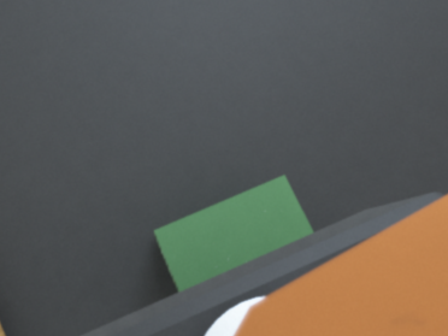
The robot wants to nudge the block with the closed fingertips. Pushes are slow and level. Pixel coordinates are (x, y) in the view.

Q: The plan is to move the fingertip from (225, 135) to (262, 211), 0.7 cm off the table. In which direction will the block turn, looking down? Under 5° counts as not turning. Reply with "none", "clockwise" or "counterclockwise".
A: clockwise

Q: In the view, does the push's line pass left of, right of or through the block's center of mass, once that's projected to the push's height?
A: Right of it

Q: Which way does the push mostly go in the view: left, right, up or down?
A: down
